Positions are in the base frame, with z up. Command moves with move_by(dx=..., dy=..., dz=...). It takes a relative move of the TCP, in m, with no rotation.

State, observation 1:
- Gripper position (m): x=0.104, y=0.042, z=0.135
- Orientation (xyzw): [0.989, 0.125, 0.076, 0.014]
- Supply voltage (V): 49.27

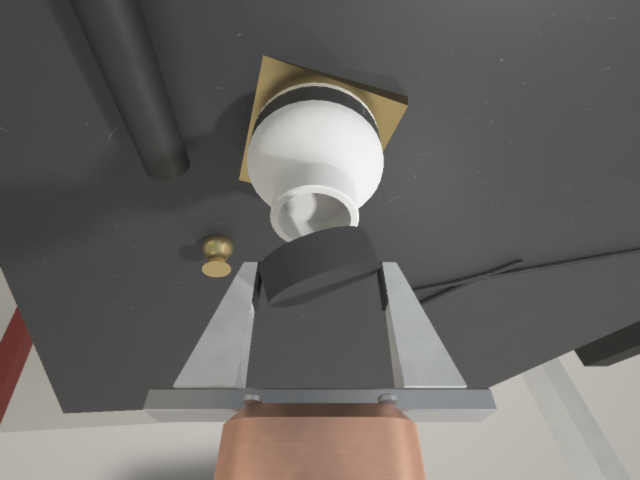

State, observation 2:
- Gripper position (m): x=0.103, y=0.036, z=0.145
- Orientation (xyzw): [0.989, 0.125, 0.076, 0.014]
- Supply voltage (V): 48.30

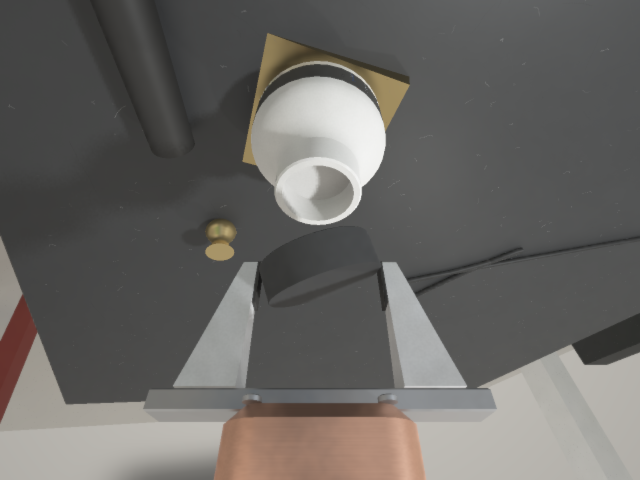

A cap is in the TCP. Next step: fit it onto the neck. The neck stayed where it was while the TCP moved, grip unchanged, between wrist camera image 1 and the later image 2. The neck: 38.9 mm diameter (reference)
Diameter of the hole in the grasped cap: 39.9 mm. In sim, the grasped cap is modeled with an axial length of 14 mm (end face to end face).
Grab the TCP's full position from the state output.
x=0.103, y=0.036, z=0.145
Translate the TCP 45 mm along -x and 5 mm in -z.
move_by(dx=-0.045, dy=0.000, dz=-0.005)
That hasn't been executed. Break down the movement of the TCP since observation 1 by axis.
x=-0.001, y=-0.006, z=0.010
